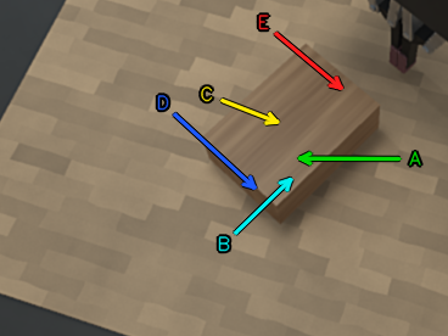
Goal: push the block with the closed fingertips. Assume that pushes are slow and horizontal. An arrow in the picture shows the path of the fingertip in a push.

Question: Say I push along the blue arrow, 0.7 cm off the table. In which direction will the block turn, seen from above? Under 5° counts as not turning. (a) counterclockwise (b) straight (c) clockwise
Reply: a
